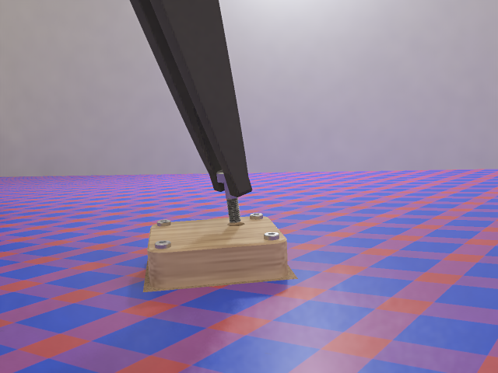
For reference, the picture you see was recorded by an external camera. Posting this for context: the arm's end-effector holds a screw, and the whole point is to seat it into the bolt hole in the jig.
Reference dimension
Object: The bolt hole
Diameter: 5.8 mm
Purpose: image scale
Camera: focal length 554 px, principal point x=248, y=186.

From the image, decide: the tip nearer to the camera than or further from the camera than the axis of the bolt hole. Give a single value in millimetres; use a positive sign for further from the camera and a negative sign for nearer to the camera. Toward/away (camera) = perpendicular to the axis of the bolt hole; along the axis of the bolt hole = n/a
-1
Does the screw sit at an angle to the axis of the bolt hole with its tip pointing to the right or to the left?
Right
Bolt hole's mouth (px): x=235, y=224
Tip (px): x=235, y=221
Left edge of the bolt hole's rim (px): x=228, y=224
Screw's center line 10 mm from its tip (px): x=231, y=197
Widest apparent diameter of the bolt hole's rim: 14 px
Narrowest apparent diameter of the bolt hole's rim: 3 px
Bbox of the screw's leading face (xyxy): [229, 220, 241, 223]
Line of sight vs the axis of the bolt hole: 77.3°
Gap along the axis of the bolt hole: 1 mm
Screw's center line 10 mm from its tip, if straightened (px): x=234, y=197
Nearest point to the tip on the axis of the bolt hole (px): x=235, y=221
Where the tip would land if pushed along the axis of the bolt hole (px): x=235, y=224
